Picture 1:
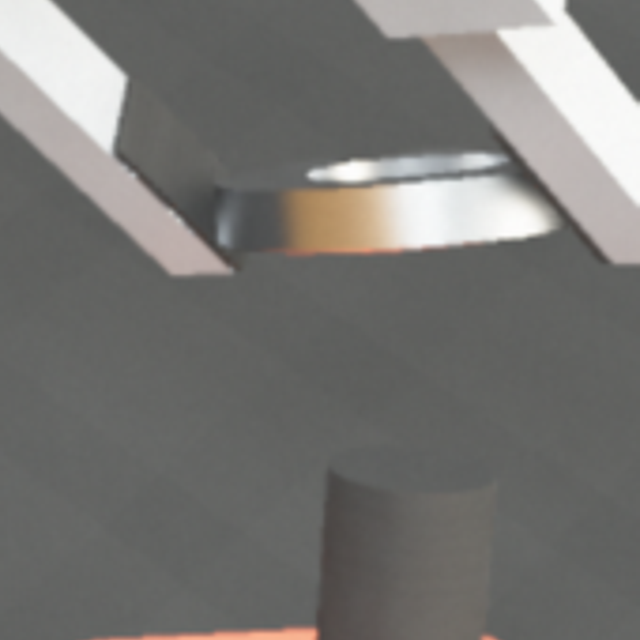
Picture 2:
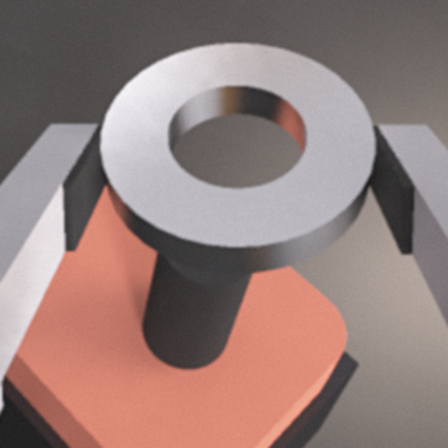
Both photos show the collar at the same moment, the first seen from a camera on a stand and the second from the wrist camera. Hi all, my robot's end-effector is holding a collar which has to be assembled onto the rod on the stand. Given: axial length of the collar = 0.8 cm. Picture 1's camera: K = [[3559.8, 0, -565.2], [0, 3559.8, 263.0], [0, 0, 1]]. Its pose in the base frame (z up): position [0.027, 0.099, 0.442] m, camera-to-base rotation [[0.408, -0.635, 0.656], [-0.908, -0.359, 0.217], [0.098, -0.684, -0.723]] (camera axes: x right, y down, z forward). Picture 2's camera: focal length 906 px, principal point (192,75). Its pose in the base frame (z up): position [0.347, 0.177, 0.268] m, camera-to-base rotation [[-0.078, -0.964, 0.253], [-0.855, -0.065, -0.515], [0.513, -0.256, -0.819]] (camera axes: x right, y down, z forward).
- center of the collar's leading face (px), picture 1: (411,227)
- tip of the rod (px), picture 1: (411,469)
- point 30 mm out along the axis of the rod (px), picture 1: (428,241)
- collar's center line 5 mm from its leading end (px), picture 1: (408,188)
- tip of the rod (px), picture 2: (210,240)
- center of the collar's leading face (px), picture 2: (236,163)
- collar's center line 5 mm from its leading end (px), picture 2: (236,144)
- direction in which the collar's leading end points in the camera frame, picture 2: [0.03, 0.72, 0.69]
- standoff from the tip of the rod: 32.6 mm
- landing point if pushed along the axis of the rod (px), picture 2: (208,260)
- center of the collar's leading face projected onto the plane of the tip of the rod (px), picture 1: (393,476)
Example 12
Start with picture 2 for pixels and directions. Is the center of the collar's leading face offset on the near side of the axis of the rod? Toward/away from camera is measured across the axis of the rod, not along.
yes
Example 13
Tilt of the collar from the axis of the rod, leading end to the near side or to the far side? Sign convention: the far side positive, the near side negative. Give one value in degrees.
0
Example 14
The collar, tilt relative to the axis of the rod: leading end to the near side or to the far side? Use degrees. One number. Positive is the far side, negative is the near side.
0
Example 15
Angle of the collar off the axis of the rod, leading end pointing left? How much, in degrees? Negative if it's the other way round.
-11
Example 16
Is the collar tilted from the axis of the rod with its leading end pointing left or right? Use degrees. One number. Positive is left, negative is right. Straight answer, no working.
-11
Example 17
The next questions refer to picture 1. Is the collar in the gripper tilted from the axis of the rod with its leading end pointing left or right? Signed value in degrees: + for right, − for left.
+8
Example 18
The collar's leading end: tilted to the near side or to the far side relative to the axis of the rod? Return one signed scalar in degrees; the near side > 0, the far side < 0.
+6
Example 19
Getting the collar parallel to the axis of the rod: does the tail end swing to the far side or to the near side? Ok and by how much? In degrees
near side, 6°
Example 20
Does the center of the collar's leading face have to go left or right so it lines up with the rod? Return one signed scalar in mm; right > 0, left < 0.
+2.2
